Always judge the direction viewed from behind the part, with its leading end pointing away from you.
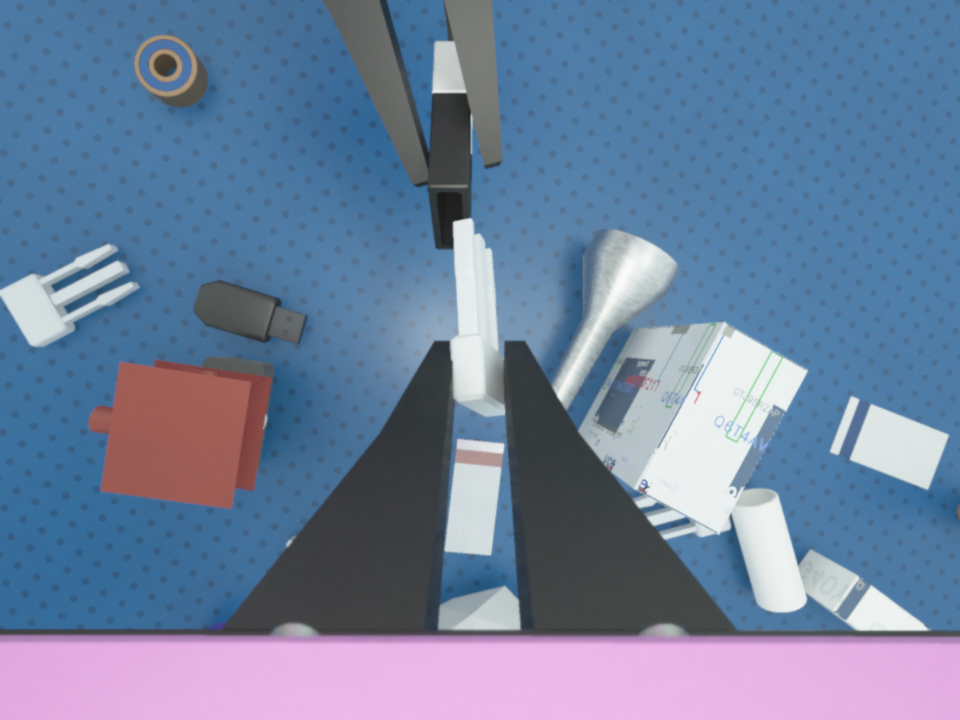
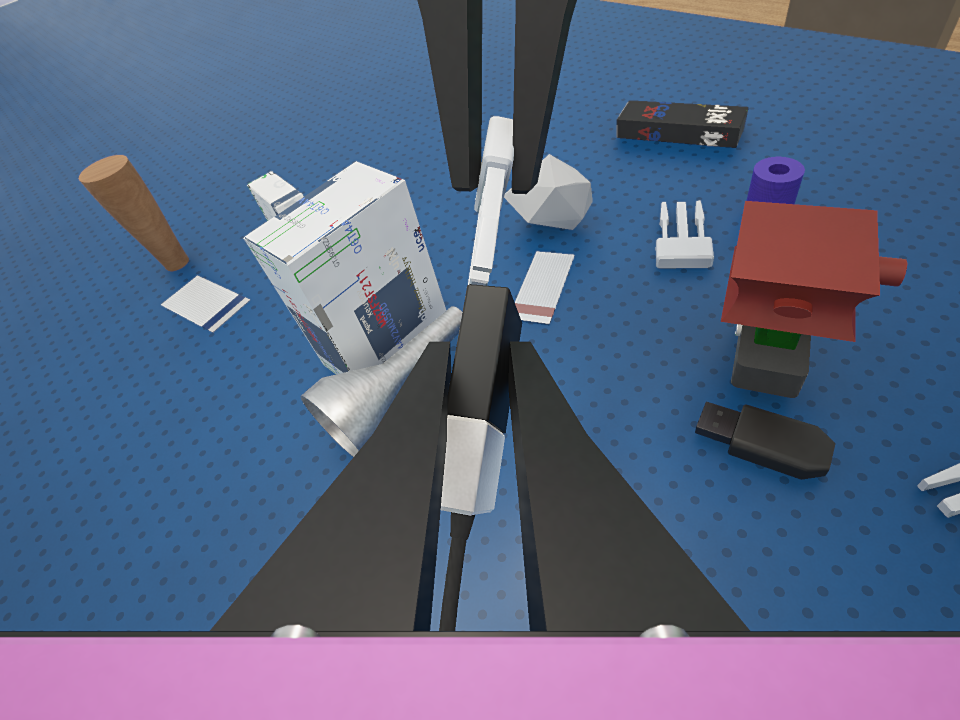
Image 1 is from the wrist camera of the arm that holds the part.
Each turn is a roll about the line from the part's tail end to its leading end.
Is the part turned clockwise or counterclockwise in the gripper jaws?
Counterclockwise
